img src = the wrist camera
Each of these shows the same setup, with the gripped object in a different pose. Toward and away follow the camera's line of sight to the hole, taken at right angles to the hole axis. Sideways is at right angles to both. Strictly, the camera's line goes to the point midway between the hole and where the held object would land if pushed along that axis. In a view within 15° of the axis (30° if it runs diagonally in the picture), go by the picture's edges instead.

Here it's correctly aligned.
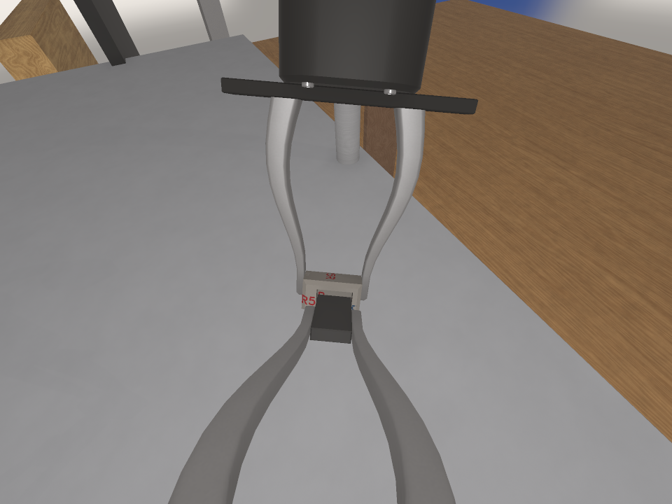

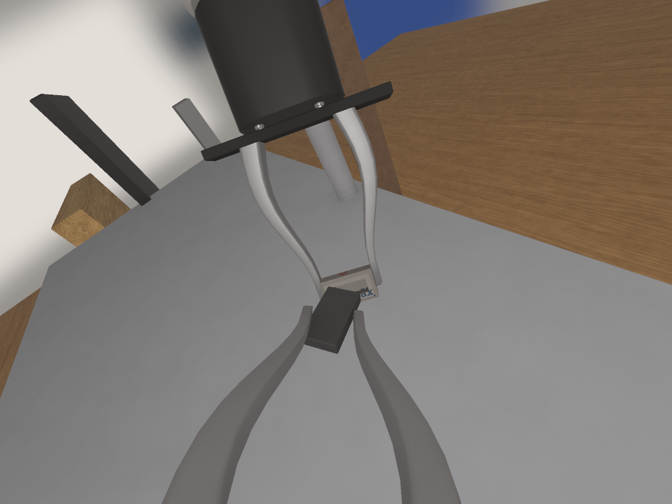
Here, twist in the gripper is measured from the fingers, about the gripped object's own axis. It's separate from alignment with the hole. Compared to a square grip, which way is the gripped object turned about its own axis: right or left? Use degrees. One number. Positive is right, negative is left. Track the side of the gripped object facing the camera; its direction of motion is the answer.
-11

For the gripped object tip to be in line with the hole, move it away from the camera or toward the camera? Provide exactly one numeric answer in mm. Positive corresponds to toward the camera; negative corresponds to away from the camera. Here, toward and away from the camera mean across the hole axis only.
-3.7

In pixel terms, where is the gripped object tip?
(344, 292)

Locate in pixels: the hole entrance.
(351, 289)

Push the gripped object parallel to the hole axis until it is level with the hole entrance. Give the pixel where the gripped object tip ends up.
(346, 282)

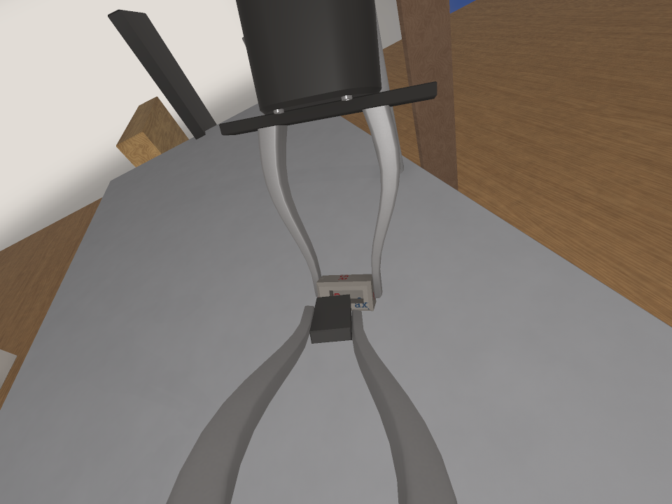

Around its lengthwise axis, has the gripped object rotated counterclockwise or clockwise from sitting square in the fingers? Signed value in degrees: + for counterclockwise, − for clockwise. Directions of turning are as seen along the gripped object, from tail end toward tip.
12

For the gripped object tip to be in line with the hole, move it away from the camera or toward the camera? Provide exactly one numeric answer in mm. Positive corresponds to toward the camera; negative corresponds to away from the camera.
-0.2

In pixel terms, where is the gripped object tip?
(334, 300)

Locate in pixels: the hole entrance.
(346, 296)

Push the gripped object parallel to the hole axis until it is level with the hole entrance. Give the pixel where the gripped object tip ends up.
(339, 292)

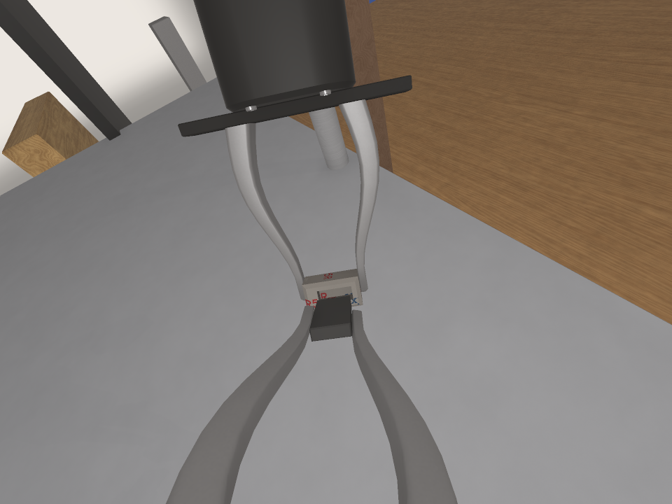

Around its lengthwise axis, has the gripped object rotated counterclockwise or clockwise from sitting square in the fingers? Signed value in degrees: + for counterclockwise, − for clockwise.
14

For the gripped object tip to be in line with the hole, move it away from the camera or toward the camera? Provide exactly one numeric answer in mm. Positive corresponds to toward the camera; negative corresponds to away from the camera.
0.1

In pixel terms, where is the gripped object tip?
(334, 303)

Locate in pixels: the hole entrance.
(335, 295)

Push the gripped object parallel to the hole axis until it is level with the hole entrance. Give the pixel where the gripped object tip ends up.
(335, 295)

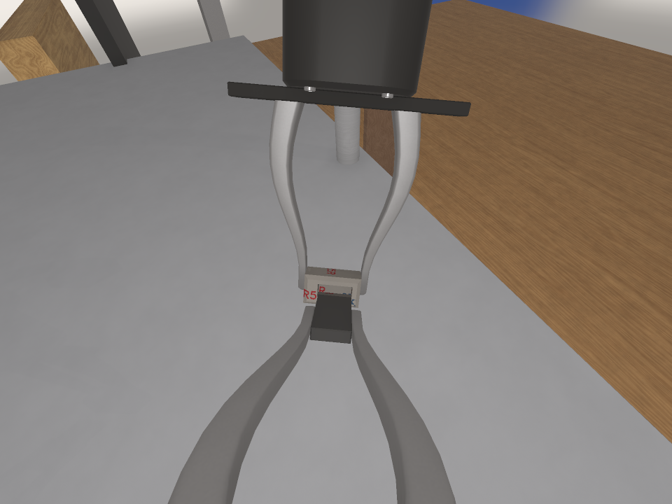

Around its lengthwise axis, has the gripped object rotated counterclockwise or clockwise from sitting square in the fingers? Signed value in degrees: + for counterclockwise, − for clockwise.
0

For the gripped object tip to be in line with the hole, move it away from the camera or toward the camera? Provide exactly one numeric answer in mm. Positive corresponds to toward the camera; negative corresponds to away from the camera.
0.1

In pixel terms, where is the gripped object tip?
(334, 300)

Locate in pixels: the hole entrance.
(334, 292)

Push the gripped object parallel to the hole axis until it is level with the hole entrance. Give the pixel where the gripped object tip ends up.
(334, 292)
